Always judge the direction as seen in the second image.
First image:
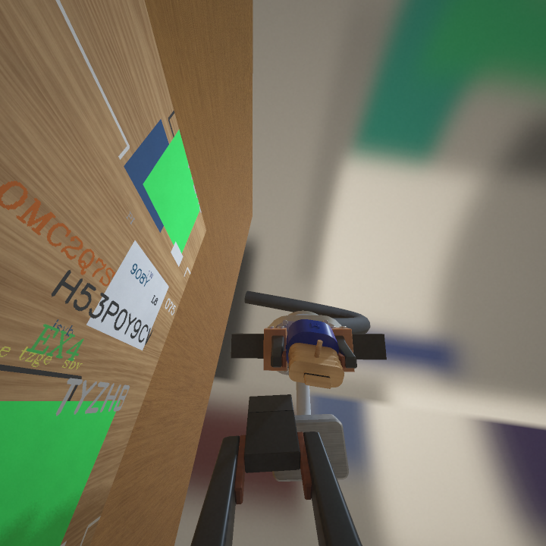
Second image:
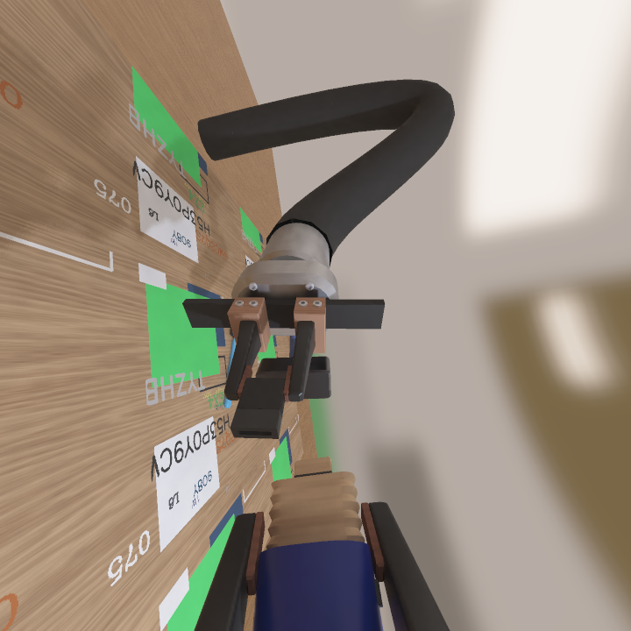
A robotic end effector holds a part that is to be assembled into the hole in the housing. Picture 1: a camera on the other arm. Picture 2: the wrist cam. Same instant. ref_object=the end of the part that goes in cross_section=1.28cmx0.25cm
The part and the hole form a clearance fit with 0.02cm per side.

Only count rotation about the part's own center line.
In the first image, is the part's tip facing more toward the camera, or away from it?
toward

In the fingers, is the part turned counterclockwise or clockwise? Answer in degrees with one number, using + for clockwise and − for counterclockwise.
-10.5

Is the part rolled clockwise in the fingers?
no
